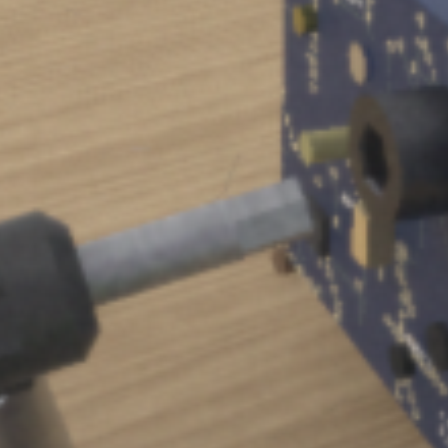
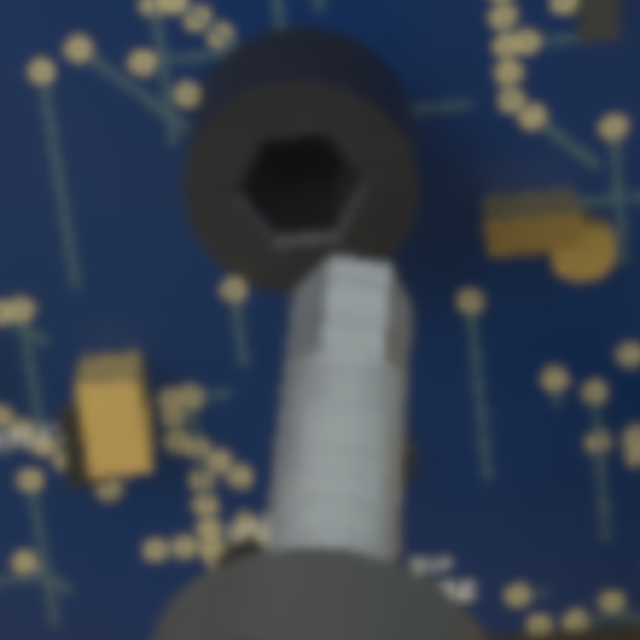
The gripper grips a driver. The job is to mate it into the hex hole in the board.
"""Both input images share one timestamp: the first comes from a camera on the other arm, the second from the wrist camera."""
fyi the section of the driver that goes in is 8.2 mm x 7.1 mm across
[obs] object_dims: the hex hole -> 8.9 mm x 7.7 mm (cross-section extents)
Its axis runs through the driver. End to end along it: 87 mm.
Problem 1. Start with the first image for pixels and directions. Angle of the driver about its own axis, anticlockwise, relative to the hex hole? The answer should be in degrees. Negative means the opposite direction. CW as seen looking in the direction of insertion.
-15
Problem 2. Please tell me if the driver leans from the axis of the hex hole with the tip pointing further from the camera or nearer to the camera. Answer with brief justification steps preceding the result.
If it were straight, the driver would be seen about 70° from end-on
It's seen about 82° from end-on
Its tail end leans 82 - 70 = 12° further from the camera, so its tip points nearer to the camera
So: nearer
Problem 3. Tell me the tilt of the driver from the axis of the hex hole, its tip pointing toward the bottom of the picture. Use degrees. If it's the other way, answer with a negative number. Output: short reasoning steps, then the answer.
Tip at (305, 205)
30 mm back along its center line: (85, 276)
If it were straight, that would be at (83, 240)
The difference has a component of 36.9 px toward the bottom of the picture
At about 7.97 px/mm, that's 36.9 / 7.97 = 4.6 mm
Its tail end leans asin(4.6 / 30) = 9° that way, so its tip points toward the top of the picture
So: -9
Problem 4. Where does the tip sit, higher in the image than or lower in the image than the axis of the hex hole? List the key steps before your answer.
Tip at (305, 205), hex hole at (373, 159)
Gap along the axis ≈ 10.9 mm
Pushed straight in, it lands at (383, 193)
Its miss has a component of 35.0 px toward the bottom of the picture
Scale that way ≈ 7.65 px/mm
Offset = 35.0 / 7.65 = 4.6 mm
So: lower
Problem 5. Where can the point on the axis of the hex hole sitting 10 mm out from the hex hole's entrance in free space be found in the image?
(303, 170)
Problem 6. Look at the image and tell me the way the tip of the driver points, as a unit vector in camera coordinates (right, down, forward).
[0.95, -0.29, 0.09]
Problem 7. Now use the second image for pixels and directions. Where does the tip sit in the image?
(353, 294)
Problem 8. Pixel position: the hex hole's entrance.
(300, 190)
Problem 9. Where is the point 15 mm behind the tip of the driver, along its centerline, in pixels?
(339, 447)
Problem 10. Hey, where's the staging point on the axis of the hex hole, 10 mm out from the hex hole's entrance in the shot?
(299, 251)
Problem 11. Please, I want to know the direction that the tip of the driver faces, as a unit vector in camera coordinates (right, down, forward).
[0.05, -0.57, 0.82]
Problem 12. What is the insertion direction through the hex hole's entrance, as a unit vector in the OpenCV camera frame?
[-0.02, -0.36, 0.93]
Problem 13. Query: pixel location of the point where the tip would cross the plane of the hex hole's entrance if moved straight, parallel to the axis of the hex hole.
(351, 226)
